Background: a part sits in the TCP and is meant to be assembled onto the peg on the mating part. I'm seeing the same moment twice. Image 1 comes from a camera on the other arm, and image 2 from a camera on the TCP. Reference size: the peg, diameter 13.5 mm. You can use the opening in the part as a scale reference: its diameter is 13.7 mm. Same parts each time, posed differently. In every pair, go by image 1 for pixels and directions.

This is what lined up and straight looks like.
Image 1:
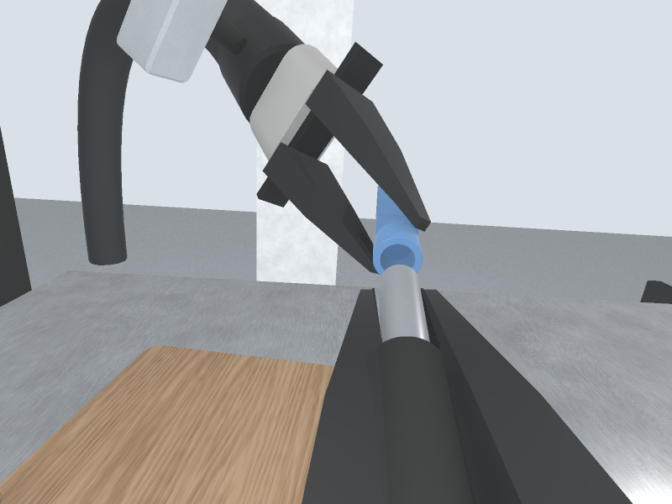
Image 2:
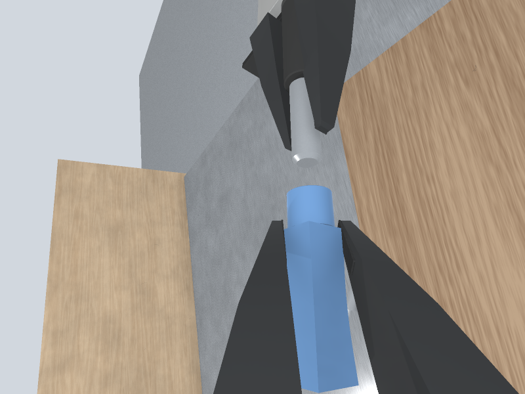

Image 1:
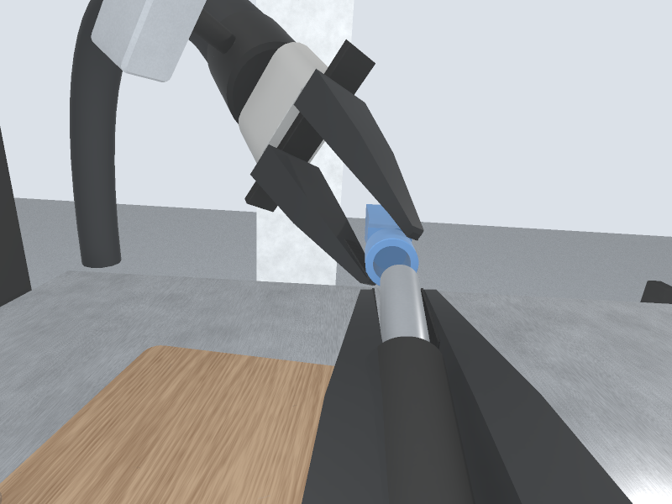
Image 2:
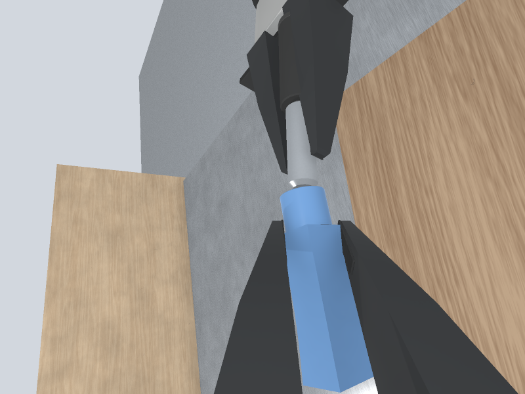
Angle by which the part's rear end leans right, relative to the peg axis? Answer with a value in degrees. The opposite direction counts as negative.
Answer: -3

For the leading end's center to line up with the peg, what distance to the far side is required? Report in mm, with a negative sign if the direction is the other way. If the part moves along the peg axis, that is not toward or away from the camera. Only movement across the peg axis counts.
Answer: 3.9

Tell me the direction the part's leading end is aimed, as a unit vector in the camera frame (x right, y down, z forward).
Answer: [-0.06, 0.29, -0.96]
